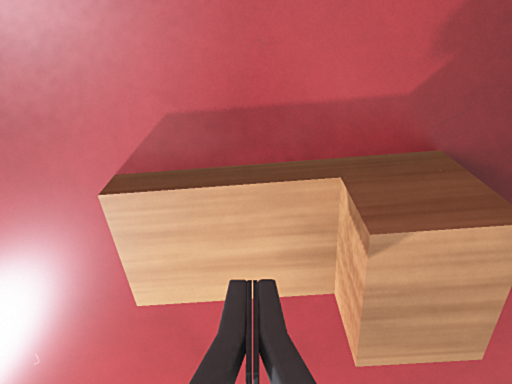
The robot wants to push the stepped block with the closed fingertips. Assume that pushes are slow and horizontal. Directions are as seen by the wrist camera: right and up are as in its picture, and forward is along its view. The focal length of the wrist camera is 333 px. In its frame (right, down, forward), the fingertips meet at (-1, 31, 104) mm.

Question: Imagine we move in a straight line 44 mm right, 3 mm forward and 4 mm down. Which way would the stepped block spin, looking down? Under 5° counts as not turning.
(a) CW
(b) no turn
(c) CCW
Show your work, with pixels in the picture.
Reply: The push goes from (252, 291) to (390, 300).
In the picture, it goes mostly right.
The center of mass is at (326, 245). Projected to the push's height, it's at (342, 297).
The push's line passes through the center of mass.
Pushing right, through the center of mass, slides it with almost no turn.
Answer: b

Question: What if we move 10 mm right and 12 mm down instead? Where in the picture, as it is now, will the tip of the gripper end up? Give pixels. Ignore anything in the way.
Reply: (284, 329)

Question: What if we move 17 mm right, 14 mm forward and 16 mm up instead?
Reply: (300, 233)

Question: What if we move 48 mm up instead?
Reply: (252, 136)

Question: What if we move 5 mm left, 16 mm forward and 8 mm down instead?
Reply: (239, 299)

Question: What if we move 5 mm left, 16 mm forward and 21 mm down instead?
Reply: (240, 337)

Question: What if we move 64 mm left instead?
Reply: (47, 291)

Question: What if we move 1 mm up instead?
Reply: (252, 287)
